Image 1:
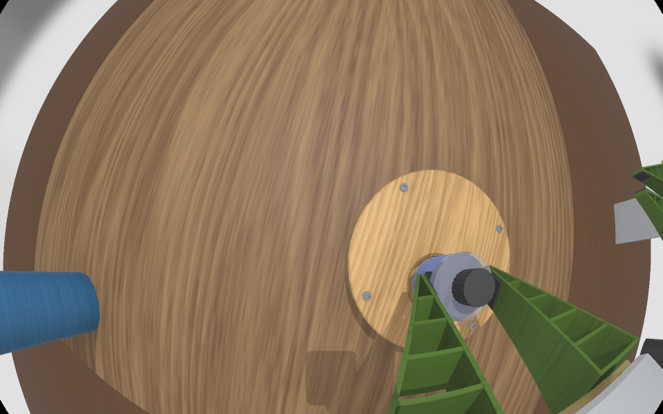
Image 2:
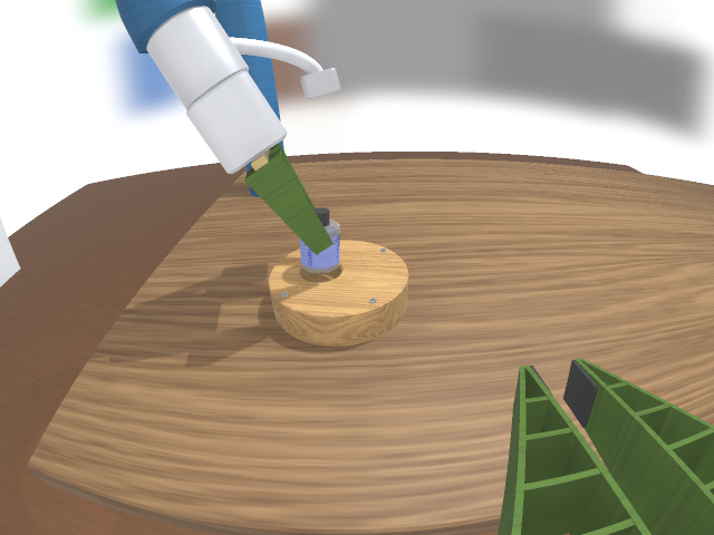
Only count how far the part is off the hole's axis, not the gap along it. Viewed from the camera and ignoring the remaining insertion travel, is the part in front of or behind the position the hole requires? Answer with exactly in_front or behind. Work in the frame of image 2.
behind
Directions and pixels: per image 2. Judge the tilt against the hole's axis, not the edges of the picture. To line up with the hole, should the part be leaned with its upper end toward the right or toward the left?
Its upper end should be leaned toward the left.
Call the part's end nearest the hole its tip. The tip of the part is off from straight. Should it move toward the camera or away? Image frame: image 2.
away
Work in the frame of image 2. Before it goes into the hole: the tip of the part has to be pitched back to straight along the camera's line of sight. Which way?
Away from the lens
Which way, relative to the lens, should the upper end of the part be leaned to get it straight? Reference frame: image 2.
Toward the lens
